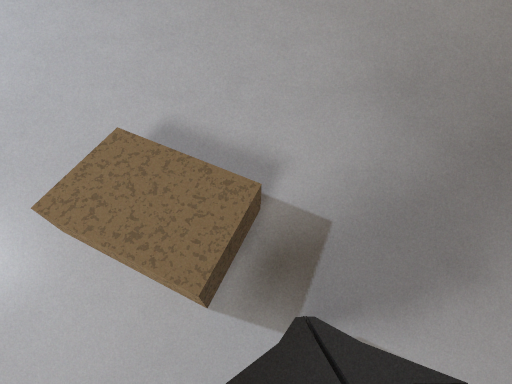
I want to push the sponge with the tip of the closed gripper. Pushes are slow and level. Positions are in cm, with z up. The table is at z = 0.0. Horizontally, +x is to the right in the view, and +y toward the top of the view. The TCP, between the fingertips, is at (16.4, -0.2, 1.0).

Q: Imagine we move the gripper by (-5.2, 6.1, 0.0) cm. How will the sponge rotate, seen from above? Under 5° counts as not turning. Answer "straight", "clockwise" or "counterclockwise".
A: counterclockwise
